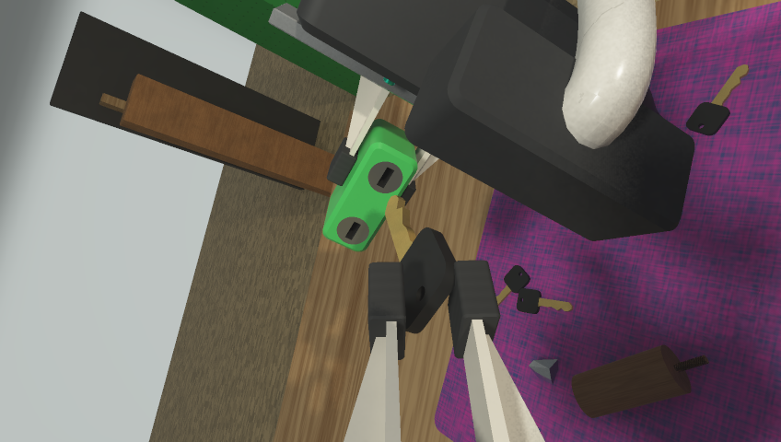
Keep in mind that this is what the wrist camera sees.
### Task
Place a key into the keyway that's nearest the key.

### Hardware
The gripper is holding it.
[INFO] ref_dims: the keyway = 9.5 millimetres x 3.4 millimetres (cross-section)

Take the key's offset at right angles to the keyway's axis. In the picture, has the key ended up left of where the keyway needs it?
No
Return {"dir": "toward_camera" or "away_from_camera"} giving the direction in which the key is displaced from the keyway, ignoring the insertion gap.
{"dir": "toward_camera"}
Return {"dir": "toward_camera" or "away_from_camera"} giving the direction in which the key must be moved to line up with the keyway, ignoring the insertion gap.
{"dir": "away_from_camera"}
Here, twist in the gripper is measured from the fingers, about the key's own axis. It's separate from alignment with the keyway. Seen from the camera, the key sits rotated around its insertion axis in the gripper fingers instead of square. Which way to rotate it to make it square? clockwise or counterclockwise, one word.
counterclockwise
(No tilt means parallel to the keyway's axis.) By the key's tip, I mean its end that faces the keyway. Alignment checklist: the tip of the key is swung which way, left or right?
left
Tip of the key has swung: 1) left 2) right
1
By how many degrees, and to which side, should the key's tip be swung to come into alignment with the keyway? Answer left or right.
9 degrees, right
